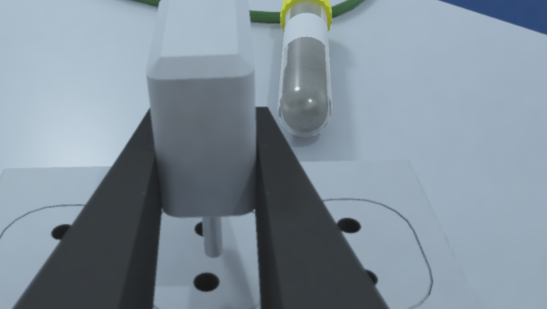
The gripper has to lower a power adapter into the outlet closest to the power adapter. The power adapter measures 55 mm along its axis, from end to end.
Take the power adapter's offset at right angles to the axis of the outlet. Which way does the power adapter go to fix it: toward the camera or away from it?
Toward the camera, 2 mm.

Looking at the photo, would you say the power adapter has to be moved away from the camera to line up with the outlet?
No

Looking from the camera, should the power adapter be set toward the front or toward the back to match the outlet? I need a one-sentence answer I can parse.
It should be set toward the front.

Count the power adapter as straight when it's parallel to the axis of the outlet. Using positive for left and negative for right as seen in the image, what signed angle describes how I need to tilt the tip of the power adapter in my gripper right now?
2°

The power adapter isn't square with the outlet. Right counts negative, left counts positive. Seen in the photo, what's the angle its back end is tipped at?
2°

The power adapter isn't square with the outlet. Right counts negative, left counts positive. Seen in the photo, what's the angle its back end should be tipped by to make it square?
-2°

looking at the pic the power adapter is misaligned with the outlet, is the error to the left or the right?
to the right

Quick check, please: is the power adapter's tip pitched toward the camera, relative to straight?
No

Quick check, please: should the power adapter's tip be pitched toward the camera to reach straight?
Yes
